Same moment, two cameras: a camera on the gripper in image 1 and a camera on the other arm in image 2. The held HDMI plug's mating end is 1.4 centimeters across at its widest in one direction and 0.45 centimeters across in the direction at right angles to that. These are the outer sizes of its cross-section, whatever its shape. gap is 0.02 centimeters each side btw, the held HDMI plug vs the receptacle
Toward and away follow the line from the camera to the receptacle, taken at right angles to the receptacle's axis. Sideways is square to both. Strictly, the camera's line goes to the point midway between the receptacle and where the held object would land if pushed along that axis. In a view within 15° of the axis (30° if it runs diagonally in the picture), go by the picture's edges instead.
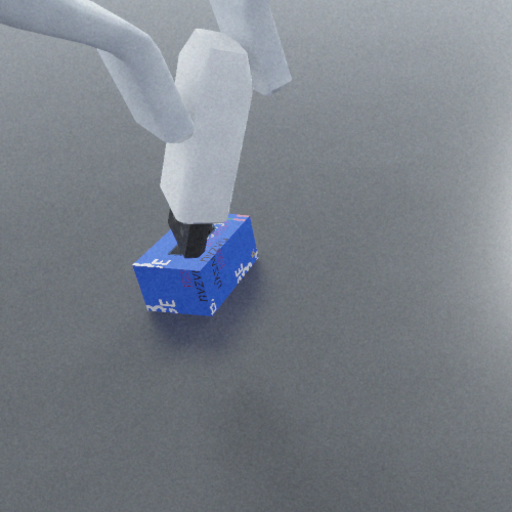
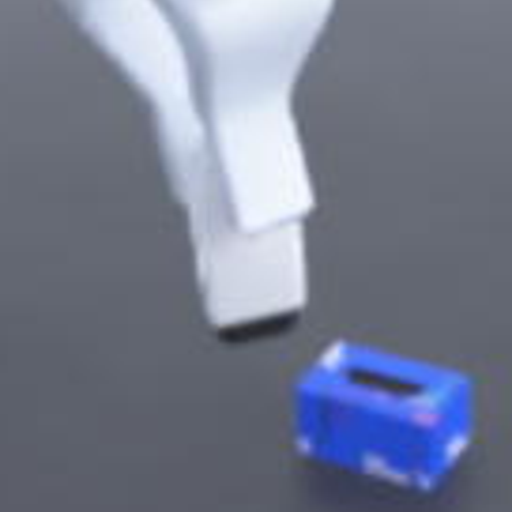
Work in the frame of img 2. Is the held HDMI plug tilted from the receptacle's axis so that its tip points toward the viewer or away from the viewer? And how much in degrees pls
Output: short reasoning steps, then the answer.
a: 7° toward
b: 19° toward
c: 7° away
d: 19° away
If it were straight, the held HDMI plug would be seen about 58° from end-on
It's seen about 39° from end-on
Its back end leans 58 - 39 = 19° toward the viewer, so its tip points away from the viewer
=> d
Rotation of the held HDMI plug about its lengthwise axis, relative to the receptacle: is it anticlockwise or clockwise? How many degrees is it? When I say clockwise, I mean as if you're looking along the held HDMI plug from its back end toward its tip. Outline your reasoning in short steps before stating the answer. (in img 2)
Across its tip, its midline runs from x=219, y=339 to x=298, y=320
Matched to the receptacle, that would run from x=223, y=316 to x=294, y=343
So it's rolled about 43° anticlockwise
=> anticlockwise, 43°
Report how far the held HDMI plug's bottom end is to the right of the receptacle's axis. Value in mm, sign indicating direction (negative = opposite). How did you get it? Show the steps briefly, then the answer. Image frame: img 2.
Tip at x=258, y=330, receptacle at x=382, y=382
Gap along the axis ≈ 12.1 mm
Pushed straight in, it lands at x=261, y=388
Its miss has a component of 120.8 px to the left
Scale that way ≈ 5.7 px/mm
Offset = 120.8 / 5.7 = 21.2 mm
=> -21.2
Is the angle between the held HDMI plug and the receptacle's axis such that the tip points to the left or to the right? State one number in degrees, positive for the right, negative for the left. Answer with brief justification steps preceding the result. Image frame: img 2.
Tip at x=258, y=330
20 mm back along its center line: x=248, y=253
If it were straight, that would be at x=253, y=227
The difference has a component of 4.5 px to the left
At about 6.09 px/mm, that's 4.5 / 6.09 = 0.7 mm
Its back end leans asin(0.7 / 20) = 2° that way, so its tip points to the right
=> 2
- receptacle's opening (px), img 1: x=195, y=238
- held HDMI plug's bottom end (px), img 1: x=187, y=240
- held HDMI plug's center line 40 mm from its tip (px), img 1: x=217, y=65
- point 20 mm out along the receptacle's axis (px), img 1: x=175, y=167
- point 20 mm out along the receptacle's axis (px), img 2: x=381, y=284
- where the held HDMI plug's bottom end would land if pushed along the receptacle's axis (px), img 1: x=199, y=285
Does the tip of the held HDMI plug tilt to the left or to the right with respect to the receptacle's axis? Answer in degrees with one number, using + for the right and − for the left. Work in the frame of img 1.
-19
